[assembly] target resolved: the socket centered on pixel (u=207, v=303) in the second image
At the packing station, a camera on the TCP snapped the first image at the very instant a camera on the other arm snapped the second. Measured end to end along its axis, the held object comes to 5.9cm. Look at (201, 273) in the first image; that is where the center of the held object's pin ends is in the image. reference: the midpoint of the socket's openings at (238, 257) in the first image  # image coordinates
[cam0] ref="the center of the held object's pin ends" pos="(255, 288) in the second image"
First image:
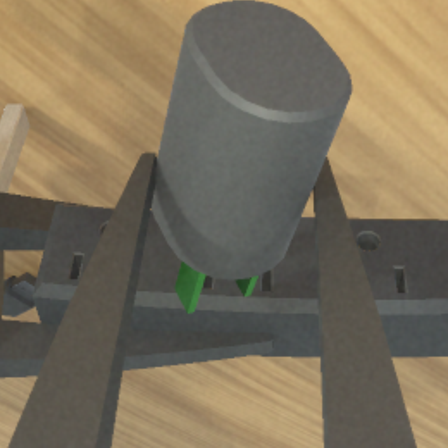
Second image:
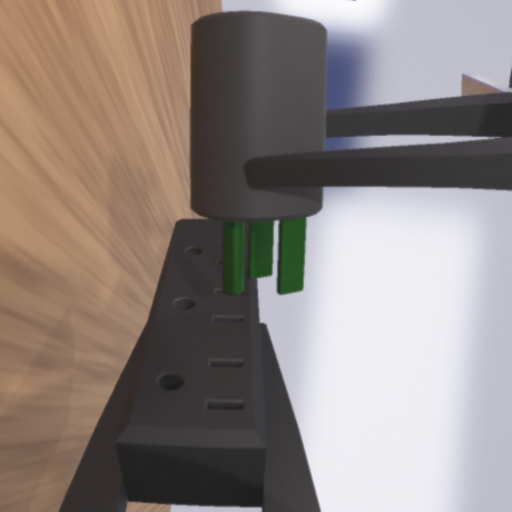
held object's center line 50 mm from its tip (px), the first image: (257, 92)
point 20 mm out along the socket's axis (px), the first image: (239, 198)
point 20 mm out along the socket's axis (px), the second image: (207, 229)
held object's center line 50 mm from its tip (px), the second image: (259, 62)
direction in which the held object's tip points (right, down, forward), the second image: [-0.01, 0.97, 0.24]
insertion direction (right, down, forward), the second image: [-0.02, 0.90, 0.43]
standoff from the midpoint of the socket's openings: 0.0090 m
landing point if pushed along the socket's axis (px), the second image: (253, 320)
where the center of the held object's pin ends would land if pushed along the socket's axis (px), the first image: (202, 297)
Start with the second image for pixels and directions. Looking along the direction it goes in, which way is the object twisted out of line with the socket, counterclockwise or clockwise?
It's twisted 29° counterclockwise out of line.
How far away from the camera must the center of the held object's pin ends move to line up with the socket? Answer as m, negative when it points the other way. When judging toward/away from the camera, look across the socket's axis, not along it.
+0.0072
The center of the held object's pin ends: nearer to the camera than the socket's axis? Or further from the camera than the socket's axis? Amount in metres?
nearer, 0.0072 m
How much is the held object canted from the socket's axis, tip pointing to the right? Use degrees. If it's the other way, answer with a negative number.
+1
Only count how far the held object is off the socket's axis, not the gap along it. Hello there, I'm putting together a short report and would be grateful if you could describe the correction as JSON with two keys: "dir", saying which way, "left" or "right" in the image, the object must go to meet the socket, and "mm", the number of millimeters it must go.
{"dir": "left", "mm": 11.2}
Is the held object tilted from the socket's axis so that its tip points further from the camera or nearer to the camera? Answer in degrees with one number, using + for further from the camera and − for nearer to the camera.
-11
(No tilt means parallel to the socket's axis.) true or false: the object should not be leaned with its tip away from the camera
false
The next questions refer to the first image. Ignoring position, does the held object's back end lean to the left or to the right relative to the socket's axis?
right
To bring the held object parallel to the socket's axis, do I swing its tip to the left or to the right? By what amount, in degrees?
right, 11°
